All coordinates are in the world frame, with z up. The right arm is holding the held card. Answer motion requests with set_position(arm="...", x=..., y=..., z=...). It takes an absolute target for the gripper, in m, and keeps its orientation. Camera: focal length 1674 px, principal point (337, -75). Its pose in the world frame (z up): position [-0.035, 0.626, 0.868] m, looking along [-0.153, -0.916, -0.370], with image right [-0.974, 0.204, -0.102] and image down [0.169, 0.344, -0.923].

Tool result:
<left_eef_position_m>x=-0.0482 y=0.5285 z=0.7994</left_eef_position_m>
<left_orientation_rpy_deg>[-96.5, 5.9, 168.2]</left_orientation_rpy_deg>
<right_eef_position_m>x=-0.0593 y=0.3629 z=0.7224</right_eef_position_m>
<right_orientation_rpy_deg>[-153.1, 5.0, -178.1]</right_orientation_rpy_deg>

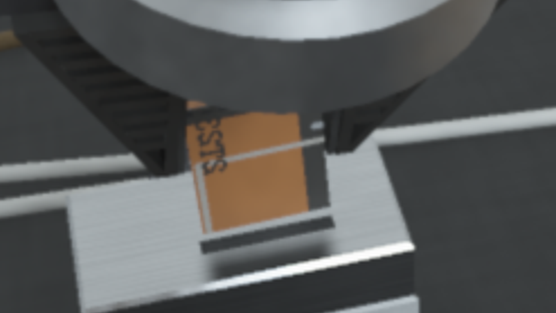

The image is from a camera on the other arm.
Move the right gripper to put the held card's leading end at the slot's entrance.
set_position(arm="right", x=-0.0592, y=0.3618, z=0.7181)
